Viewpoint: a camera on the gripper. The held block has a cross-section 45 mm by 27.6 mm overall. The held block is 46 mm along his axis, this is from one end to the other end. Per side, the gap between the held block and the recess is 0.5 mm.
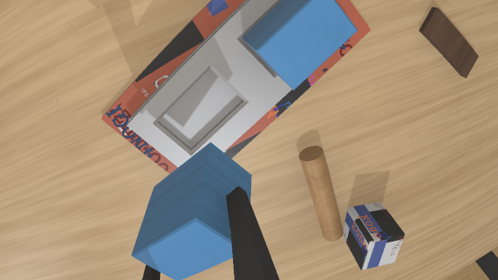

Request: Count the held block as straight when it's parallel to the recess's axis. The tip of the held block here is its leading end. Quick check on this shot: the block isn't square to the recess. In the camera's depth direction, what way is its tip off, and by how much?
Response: Toward the camera, 12°

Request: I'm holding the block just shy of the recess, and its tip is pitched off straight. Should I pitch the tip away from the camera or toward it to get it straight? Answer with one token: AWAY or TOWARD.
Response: AWAY

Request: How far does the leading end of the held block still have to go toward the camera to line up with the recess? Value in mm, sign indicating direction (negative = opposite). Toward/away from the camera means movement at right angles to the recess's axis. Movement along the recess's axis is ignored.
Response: 21

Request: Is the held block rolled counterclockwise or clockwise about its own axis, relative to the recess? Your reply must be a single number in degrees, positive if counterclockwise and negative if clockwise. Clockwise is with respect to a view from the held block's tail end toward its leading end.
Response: 2

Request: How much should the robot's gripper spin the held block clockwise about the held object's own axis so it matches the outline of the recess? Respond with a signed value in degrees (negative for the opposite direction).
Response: 2

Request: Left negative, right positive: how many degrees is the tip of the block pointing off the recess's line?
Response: 12°

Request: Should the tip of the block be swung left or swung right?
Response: It should be swung left.

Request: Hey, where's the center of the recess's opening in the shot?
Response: (200, 112)

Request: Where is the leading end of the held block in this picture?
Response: (200, 180)

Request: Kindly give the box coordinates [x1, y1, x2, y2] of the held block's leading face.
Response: [156, 142, 249, 210]

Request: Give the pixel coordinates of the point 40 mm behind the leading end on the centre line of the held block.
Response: (187, 244)

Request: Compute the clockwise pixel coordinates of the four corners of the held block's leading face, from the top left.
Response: (156, 185), (210, 142), (249, 173), (192, 210)

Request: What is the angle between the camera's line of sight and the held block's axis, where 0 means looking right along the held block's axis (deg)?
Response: 45°

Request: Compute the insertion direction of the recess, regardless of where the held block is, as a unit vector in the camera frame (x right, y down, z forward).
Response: [-0.03, -0.45, 0.89]

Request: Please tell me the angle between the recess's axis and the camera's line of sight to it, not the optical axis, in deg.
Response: 21°

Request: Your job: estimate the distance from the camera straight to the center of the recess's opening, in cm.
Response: 20.1 cm

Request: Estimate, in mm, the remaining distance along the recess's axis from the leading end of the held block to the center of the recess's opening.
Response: 43 mm

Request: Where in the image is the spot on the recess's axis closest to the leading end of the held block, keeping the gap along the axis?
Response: (204, 143)

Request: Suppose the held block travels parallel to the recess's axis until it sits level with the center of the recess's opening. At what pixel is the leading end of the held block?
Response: (197, 143)
